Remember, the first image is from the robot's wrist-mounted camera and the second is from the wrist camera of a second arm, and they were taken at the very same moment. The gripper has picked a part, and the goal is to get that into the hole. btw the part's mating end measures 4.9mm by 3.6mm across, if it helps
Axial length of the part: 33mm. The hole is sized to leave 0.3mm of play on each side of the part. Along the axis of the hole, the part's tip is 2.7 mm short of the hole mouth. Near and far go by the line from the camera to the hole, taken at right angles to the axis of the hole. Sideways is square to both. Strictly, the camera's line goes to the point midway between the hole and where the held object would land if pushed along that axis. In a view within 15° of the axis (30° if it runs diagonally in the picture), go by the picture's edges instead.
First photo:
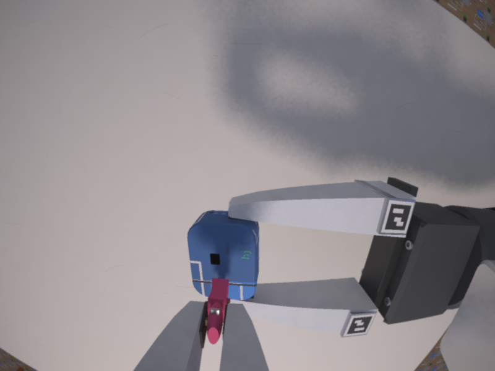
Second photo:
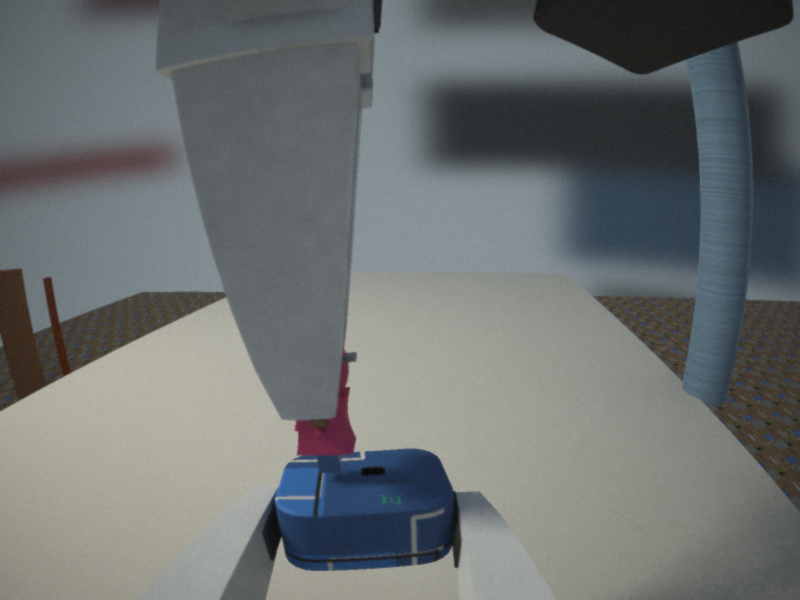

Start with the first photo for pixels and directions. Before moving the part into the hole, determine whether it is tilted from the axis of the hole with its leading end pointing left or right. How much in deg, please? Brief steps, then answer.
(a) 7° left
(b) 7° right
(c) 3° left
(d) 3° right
Leading end at [221, 281]
30 mm back along its center line: [213, 330]
If it were straight, that would be at [204, 327]
The difference has a component of 10.4 px right
At about 2.81 px/mm, that's 10.4 / 2.81 = 3.7 mm
Its tail end leans asin(3.7 / 30) = 7° that way, so its leading end points left
Final answer: a

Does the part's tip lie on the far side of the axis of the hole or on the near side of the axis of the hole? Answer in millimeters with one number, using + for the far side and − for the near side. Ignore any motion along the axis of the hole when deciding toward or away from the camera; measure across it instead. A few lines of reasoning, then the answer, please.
The first photo: leading end at [221, 281], hole at [215, 259]
The second photo: leading end at [330, 468], hole at [373, 471]
Let g be the gap along the axis, d the offset away from the first photo's camera, and s the offset to the right in the first photo
s ≈ 6.4 mm
In the first photo it looks 8.1 mm out along the axis: 0.55 g + 0.84 d - 0.04 s = 8.1
In the second photo it looks 1.0 mm out along the axis: 0.88 g + 0.17 d - 0.44 s = 1.0
Solving: g = 2.8 mm, d = 8.1 mm
Final answer: +8.1

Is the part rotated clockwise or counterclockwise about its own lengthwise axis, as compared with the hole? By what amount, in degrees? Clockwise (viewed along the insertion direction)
Clockwise, 6°
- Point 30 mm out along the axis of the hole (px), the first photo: [195, 301]
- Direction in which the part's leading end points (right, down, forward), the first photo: [0.00, -0.30, 0.95]
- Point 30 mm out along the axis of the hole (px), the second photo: [366, 351]
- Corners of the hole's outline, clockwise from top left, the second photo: [361, 467], [384, 466], [385, 474], [362, 475]
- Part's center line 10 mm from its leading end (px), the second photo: [324, 432]
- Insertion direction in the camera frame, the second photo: [0.03, 0.99, 0.11]
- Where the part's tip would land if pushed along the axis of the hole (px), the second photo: [331, 478]
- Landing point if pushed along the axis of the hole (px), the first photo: [222, 278]
